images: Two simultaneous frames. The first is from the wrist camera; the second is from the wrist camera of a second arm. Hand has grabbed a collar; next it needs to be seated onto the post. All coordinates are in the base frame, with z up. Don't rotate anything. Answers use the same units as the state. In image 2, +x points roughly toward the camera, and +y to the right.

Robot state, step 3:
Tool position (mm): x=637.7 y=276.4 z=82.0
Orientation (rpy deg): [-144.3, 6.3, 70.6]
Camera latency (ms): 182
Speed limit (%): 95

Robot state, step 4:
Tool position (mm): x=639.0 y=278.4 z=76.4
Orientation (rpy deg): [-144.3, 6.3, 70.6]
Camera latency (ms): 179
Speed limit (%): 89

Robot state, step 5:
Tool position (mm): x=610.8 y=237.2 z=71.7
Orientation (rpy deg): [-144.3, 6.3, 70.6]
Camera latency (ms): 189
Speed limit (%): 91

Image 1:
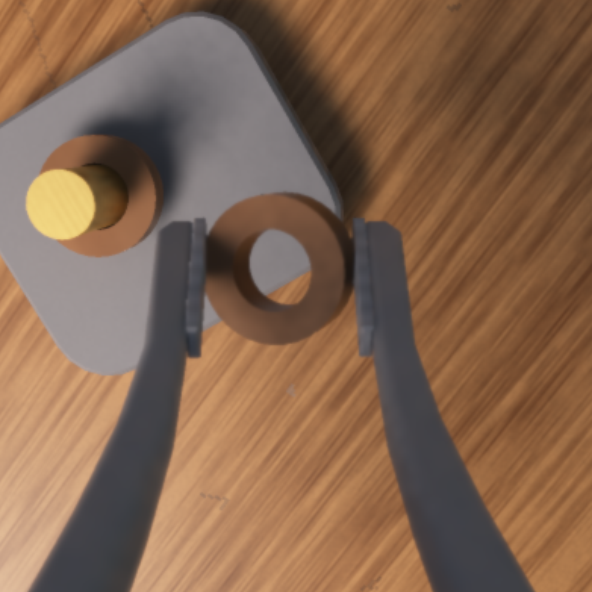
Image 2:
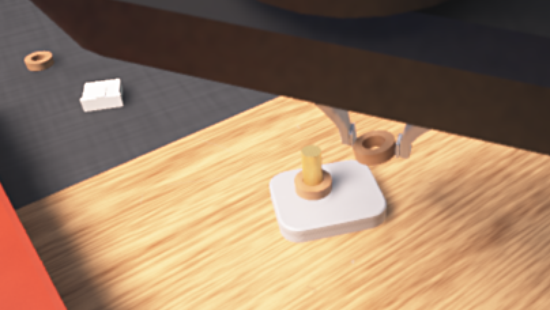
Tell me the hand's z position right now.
71.7 mm
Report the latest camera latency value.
189 ms
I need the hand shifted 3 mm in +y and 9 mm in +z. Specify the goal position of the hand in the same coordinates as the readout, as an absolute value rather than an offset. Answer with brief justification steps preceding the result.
Now at x=610.8 y=237.2 z=71.7
Move by x=0.0 y=3.0 z=9.0
x: 610.8 + 0.0 = 610.8
y: 237.2 + 3.0 = 240.2
z: 71.7 + 9.0 = 80.7
=> x=610.8 y=240.2 z=80.7
